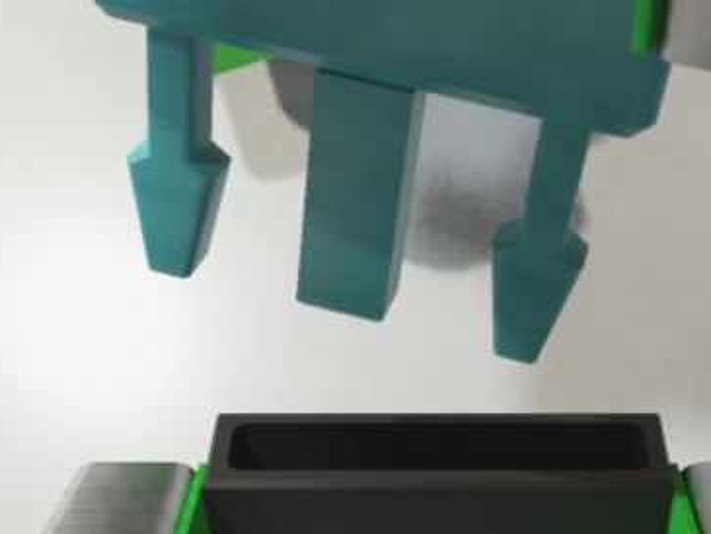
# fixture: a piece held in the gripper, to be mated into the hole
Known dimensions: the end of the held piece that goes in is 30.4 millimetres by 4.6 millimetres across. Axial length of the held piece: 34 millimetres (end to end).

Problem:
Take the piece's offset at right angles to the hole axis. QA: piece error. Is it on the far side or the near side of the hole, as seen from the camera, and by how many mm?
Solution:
Far side, 0.8 mm

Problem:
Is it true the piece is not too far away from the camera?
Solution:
No

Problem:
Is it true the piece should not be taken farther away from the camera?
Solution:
Yes

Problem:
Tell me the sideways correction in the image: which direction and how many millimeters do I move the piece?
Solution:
Right, 6.2 mm

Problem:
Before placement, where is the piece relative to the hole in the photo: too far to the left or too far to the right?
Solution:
It's too far to the left.

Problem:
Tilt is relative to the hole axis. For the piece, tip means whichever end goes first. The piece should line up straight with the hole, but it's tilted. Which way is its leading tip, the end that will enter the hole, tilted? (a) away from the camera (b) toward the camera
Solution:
b

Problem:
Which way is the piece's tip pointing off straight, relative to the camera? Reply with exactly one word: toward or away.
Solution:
toward

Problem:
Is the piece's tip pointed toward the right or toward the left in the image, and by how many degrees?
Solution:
Toward the left, 9°

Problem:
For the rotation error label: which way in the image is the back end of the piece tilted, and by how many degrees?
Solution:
Right, 9°

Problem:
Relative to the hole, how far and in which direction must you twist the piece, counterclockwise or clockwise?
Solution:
Twist it 12° counterclockwise.

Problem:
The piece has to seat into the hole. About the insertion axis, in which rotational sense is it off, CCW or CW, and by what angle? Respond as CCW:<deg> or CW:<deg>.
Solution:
CW:12
